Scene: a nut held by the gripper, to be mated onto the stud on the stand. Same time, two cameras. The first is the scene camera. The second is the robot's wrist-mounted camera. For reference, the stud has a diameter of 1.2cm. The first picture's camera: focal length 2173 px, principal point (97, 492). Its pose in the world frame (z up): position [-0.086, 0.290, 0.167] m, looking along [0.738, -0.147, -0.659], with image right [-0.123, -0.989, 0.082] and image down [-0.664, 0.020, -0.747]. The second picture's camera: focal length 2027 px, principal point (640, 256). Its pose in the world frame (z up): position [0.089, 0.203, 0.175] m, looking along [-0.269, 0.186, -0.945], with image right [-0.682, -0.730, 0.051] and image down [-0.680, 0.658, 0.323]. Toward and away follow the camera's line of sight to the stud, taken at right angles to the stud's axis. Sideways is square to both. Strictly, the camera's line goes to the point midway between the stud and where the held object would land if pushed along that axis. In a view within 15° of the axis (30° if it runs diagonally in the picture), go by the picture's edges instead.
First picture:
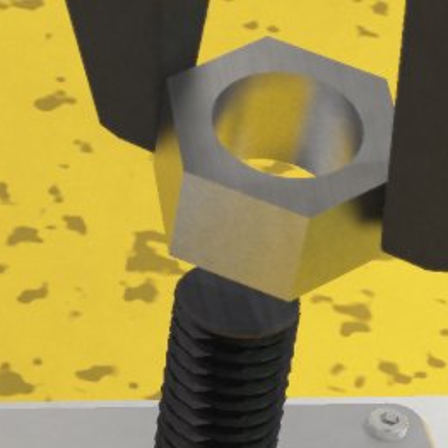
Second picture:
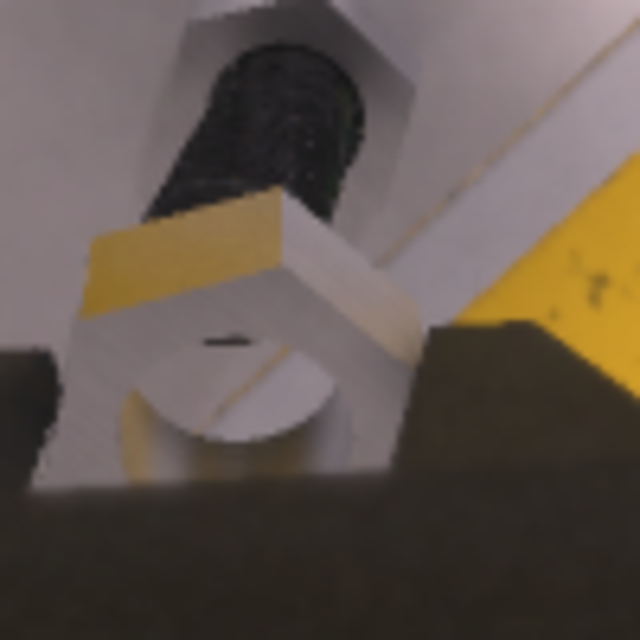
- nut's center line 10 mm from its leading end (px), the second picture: (236, 437)
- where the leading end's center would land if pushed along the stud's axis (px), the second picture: (260, 286)
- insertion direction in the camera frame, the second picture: [-0.05, -0.32, 0.94]
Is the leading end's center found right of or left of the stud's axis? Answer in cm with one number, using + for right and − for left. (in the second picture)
0.3
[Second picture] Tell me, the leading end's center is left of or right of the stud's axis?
right
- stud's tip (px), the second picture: (221, 266)
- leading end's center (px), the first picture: (268, 210)
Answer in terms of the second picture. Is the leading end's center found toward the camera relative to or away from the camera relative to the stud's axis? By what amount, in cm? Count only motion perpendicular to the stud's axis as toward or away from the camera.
0.0 cm
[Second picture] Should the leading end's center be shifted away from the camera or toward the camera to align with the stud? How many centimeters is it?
0.0 cm
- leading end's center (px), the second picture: (237, 348)
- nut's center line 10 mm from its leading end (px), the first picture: (287, 125)
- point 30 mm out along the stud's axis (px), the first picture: (284, 0)
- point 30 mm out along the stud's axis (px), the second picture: (136, 460)
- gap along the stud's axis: 1.1 cm
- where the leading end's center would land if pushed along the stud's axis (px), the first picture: (252, 312)
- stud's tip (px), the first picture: (238, 294)
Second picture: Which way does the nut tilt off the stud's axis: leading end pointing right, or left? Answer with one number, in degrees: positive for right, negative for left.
-10
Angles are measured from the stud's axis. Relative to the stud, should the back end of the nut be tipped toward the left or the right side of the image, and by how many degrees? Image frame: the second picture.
Toward the left side, 10 degrees
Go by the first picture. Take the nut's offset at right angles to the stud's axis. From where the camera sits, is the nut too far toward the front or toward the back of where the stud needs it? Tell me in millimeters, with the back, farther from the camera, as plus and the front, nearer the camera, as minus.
-2 mm
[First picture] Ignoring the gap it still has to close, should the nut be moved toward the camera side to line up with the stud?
No
